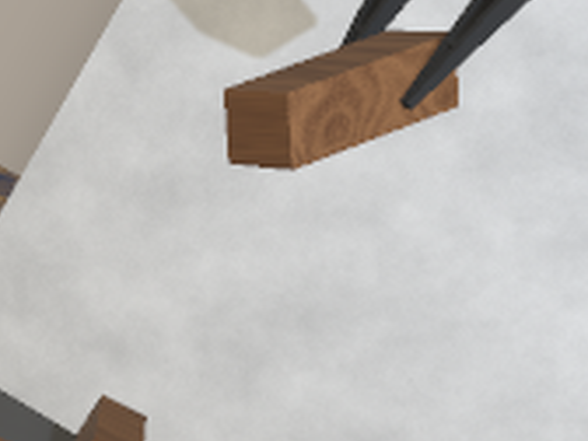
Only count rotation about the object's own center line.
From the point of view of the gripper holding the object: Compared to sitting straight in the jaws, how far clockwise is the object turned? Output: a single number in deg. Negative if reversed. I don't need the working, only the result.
8
